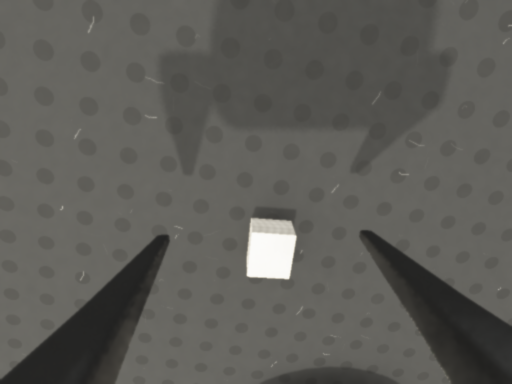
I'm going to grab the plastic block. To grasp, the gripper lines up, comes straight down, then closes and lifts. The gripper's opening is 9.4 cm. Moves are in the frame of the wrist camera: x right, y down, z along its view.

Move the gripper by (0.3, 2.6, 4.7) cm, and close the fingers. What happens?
It's held firmly, and lifts cleanly.
